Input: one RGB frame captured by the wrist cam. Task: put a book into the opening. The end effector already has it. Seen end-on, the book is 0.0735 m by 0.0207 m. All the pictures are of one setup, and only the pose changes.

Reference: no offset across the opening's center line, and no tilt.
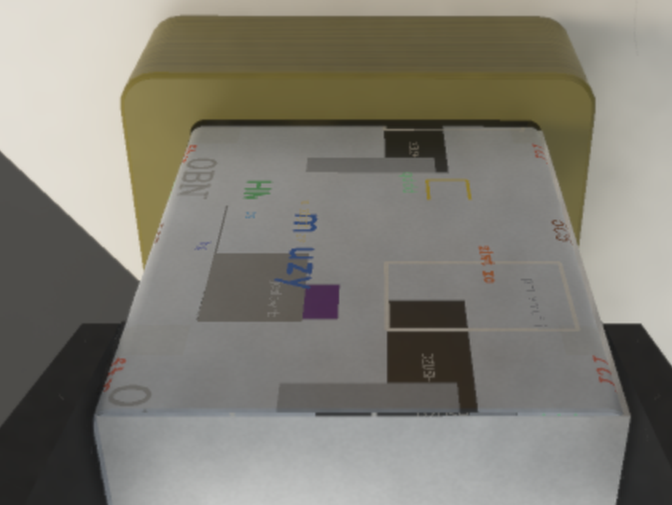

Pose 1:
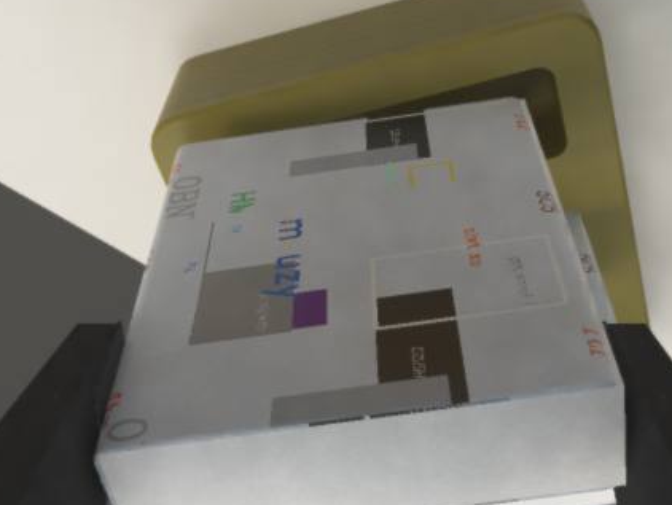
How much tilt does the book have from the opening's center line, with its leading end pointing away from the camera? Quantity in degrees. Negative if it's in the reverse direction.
-1
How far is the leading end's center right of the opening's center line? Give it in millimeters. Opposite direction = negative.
-8.5
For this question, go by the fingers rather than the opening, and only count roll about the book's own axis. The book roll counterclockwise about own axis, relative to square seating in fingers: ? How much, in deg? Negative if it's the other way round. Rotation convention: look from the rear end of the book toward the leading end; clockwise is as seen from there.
8
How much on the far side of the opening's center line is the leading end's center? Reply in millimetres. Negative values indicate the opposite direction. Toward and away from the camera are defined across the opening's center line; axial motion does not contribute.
-1.0
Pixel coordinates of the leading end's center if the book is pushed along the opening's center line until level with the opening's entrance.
(355, 148)

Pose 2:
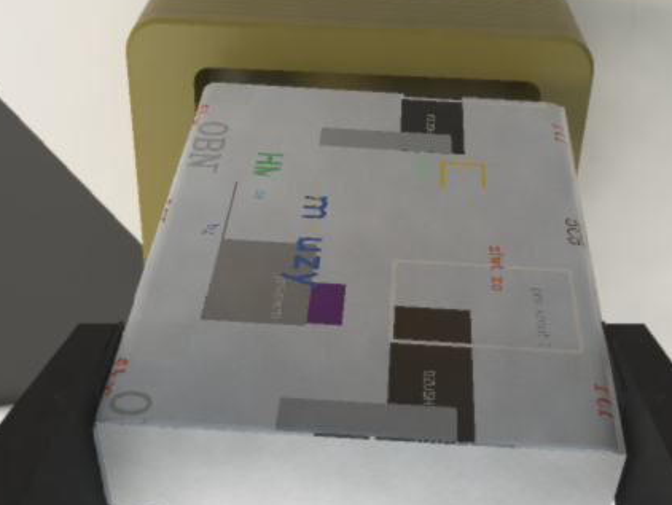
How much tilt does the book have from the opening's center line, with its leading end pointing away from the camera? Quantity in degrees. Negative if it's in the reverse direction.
-7
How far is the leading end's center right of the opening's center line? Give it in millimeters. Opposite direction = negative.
3.1
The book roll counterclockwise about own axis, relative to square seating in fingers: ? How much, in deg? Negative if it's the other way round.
-2
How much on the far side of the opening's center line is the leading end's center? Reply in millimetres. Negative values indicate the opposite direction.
-1.8
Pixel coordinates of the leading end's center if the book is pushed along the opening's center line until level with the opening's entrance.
(381, 113)

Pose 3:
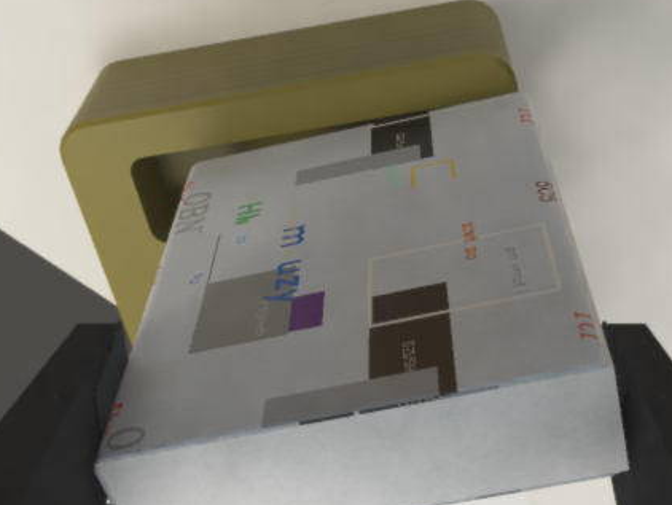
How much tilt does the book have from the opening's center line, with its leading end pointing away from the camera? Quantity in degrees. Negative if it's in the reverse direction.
0
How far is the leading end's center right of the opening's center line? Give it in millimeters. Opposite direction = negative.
13.0
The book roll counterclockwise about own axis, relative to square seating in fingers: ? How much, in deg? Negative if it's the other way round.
14
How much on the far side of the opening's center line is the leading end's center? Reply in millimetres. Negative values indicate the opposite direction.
-4.8
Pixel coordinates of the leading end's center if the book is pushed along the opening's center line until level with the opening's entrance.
(366, 161)

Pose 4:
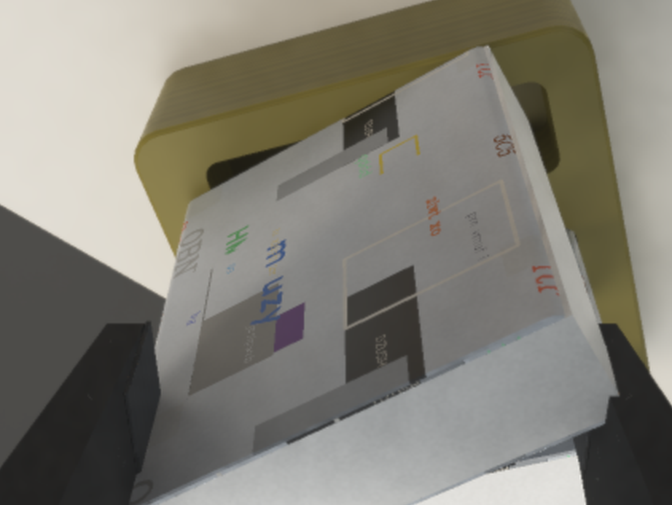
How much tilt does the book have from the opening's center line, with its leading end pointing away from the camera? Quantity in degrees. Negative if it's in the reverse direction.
-1
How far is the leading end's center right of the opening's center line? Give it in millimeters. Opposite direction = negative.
-6.4
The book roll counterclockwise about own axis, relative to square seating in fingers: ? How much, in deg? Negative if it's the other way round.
30
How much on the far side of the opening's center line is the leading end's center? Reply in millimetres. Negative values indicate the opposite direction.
-1.2
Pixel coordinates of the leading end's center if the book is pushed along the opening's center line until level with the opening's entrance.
(352, 162)

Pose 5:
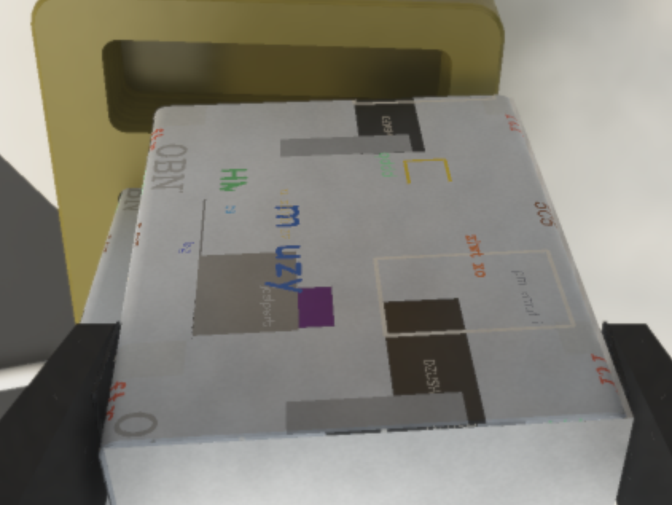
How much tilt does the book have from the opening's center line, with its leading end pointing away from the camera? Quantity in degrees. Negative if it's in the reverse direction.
-3
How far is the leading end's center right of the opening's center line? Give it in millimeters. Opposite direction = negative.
12.6
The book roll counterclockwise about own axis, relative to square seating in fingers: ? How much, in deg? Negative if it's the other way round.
0
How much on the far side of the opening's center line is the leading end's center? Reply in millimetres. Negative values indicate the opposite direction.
4.4
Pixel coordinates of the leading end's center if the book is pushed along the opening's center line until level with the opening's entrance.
(335, 113)

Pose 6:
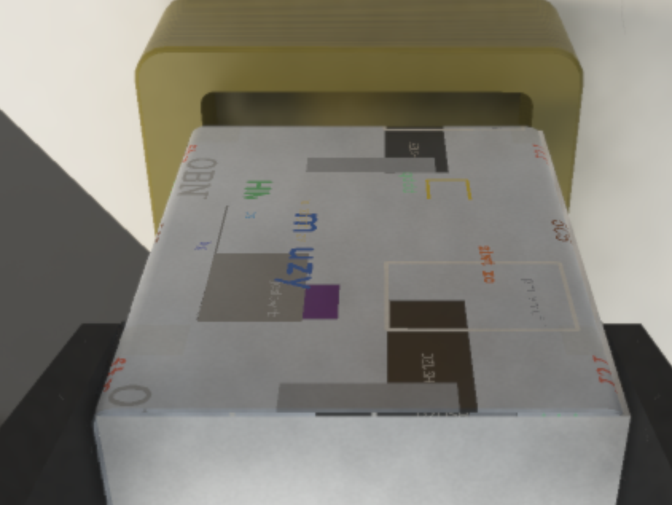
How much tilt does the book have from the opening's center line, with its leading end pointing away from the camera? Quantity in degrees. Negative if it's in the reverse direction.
0
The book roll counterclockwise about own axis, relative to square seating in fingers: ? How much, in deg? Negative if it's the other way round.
0
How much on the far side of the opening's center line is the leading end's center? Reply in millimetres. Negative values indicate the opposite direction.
-0.2
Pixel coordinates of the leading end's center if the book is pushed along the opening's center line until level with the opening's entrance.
(367, 135)

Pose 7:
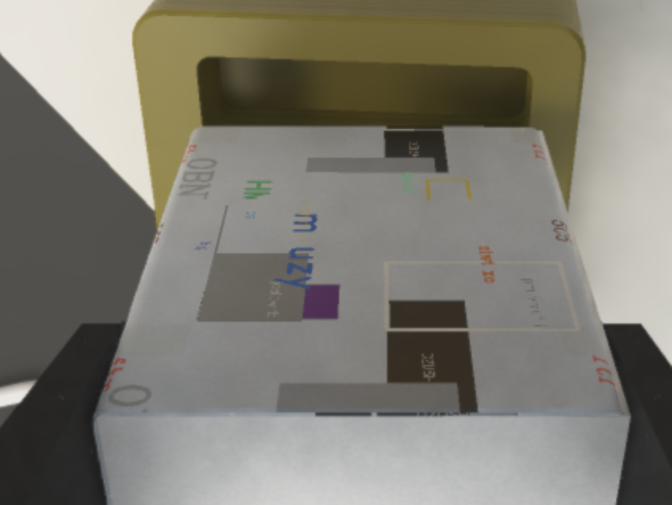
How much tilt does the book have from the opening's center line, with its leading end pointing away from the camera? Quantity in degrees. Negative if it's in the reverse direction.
2
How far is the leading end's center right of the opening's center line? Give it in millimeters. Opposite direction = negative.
3.7
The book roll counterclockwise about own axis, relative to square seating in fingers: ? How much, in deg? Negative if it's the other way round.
0
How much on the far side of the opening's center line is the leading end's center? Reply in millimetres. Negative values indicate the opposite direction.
5.8
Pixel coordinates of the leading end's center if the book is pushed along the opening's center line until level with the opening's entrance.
(374, 134)
